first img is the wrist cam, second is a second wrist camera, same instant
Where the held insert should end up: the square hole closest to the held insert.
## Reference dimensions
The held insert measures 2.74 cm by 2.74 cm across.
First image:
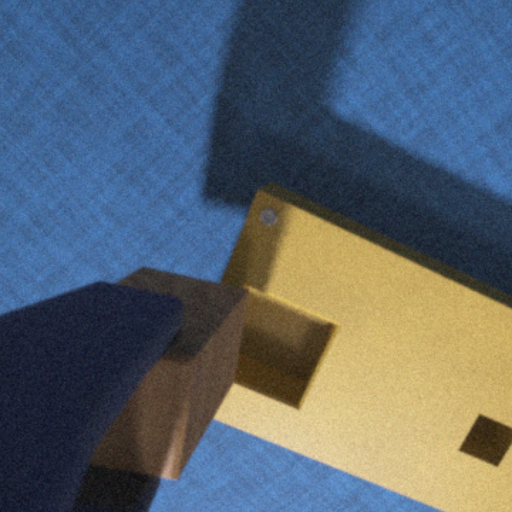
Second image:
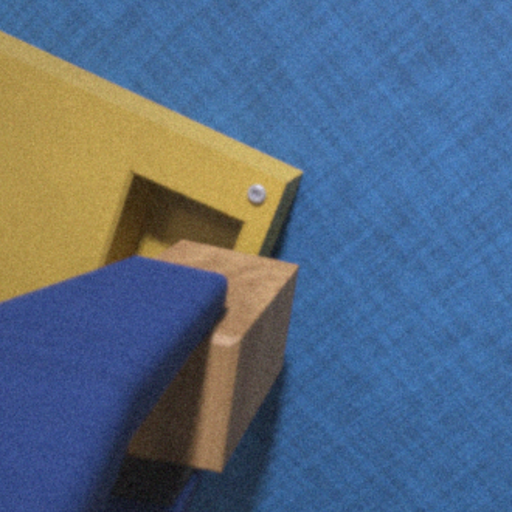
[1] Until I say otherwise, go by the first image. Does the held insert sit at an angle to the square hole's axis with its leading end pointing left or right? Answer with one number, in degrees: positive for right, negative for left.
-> 0

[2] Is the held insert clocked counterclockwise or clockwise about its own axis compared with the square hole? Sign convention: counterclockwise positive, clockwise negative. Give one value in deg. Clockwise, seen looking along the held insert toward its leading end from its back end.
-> 12

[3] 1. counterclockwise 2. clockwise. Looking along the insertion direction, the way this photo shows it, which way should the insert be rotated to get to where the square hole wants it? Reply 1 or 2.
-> 2

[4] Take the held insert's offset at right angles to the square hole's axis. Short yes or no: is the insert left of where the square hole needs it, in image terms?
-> Yes

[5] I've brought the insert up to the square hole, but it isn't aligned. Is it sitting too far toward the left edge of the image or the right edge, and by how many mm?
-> The left edge, 18.7 mm

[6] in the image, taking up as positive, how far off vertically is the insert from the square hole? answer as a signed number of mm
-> +11.0 mm
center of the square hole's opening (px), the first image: (271, 348)
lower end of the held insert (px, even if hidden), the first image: (191, 325)
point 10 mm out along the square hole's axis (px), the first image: (265, 361)
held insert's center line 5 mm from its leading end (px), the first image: (185, 331)
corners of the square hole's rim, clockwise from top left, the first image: (243, 285), (336, 326), (298, 406), (208, 369)
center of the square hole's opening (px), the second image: (169, 249)
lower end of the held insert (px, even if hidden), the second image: (235, 303)
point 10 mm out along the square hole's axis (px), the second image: (152, 260)
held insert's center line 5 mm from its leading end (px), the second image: (229, 310)
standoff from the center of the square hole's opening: 10.7 mm
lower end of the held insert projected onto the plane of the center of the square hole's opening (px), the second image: (248, 290)
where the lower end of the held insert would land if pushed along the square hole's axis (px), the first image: (202, 312)

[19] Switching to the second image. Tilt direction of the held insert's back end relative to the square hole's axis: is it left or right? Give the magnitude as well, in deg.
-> 0 degrees

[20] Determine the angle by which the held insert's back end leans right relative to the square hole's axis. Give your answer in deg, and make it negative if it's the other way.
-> 0
